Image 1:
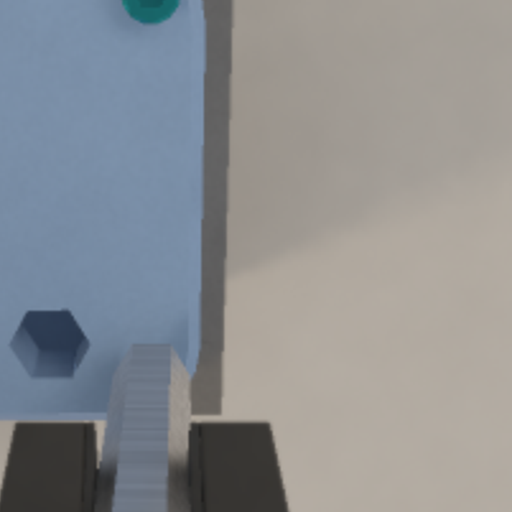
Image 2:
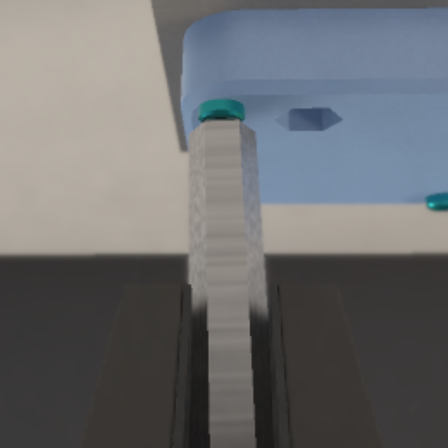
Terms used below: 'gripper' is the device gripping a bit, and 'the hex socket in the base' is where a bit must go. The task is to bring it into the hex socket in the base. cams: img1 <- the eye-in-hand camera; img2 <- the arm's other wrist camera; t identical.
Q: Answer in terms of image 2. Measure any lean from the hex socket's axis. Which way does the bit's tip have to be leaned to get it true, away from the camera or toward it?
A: Toward
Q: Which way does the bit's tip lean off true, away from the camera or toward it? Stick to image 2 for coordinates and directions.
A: Away
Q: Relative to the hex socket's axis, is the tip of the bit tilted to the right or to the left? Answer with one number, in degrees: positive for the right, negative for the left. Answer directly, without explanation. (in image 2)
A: -2
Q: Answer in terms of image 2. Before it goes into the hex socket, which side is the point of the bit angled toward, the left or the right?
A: It's angled toward the left.
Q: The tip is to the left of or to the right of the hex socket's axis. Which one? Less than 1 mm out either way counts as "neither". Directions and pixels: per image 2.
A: Left
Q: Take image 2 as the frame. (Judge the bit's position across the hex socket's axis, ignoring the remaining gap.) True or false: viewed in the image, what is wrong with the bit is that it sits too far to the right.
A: False
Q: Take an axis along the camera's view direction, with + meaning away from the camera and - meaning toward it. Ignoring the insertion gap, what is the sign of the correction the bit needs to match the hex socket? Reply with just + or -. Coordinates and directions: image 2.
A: +
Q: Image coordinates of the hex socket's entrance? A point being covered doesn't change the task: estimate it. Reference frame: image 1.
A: (49, 344)
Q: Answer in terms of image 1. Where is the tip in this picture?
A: (151, 373)
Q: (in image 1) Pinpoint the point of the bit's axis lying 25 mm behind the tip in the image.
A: (144, 483)
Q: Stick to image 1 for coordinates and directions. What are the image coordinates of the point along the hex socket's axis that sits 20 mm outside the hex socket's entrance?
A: (32, 409)
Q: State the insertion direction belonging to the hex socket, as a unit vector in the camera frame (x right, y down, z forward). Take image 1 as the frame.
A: [0.00, -0.41, 0.91]
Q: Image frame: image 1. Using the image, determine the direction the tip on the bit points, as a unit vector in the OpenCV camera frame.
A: [0.04, -0.47, 0.88]
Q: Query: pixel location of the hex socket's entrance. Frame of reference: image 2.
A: (308, 120)
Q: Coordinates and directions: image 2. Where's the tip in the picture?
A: (222, 129)
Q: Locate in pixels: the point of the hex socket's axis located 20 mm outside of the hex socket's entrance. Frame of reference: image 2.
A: (320, 285)
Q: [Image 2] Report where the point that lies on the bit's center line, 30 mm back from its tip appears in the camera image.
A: (231, 410)
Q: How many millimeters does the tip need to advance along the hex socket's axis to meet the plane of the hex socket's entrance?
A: 2.3 mm
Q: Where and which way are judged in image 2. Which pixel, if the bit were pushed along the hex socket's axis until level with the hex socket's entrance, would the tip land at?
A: (222, 112)
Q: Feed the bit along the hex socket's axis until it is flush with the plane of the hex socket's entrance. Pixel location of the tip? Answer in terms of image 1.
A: (151, 366)
